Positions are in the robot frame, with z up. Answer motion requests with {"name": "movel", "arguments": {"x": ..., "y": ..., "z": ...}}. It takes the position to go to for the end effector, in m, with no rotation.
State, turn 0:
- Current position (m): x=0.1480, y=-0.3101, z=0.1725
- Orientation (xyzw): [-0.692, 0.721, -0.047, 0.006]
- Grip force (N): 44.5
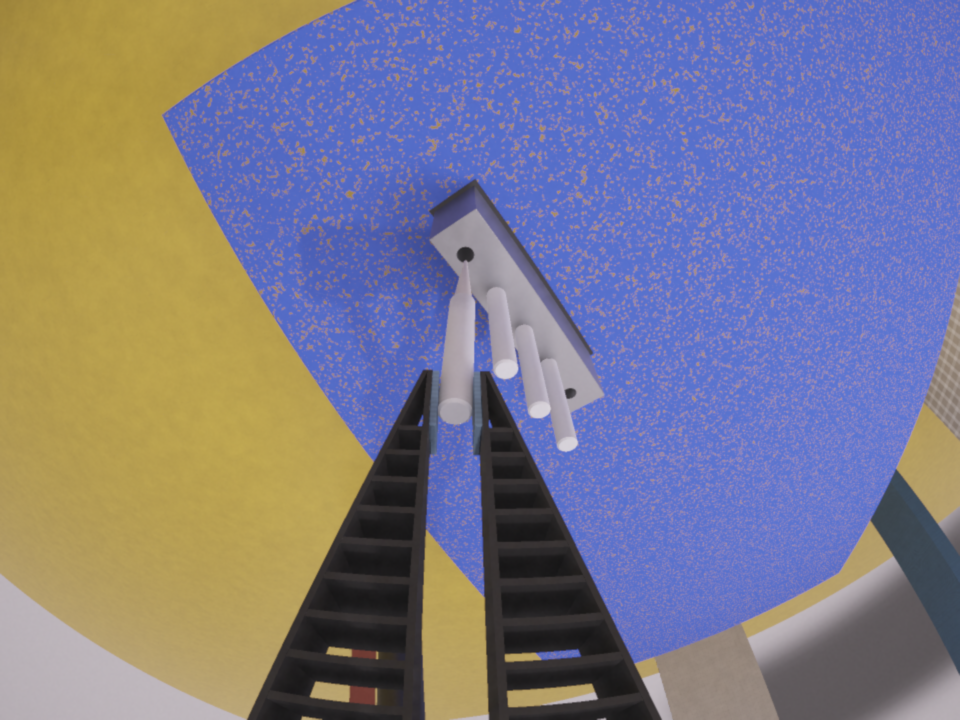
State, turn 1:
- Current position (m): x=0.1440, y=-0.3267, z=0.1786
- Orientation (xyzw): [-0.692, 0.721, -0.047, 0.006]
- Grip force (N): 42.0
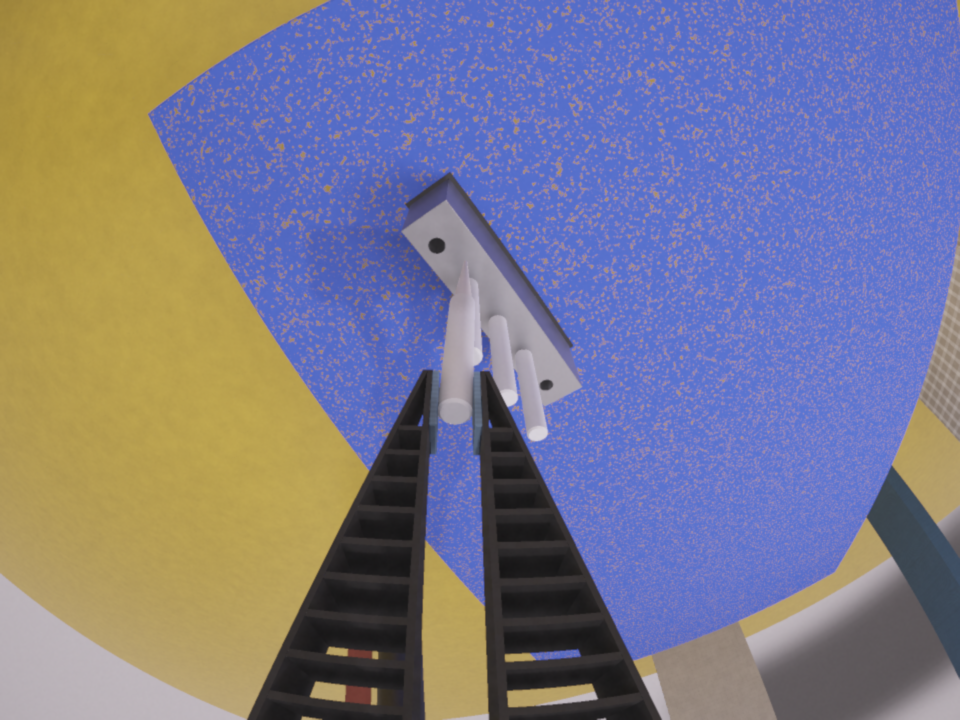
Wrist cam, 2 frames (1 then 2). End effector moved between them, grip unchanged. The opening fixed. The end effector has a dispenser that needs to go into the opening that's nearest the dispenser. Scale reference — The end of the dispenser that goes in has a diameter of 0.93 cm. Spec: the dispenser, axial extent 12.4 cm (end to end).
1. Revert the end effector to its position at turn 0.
{"name": "movel", "arguments": {"x": 0.1480, "y": -0.3101, "z": 0.1725}}

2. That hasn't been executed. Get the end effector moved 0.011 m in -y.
{"name": "movel", "arguments": {"x": 0.1440, "y": -0.3377, "z": 0.1786}}
